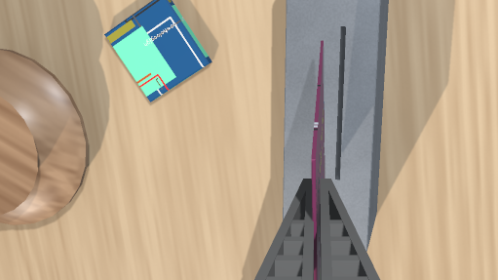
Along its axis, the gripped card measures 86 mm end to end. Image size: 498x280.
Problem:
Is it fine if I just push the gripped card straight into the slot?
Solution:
Not yet. Swing the gripped card's rear end 9 degrees to the left and 8 degrees toward the top of the picture, pivoting on its tip. Move the gripped card 4.2 mm to the right and 1.8 mm toward the top of the picture. Then push it straight in.
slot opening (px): (340, 105)
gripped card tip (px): (323, 118)
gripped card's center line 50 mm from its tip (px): (319, 190)
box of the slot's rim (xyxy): [335, 28, 345, 178]
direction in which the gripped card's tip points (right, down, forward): [0.03, -0.40, 0.91]
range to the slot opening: 24.7 cm
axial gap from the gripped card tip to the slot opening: 10.8 mm
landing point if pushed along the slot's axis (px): (328, 110)
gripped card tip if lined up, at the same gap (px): (335, 113)
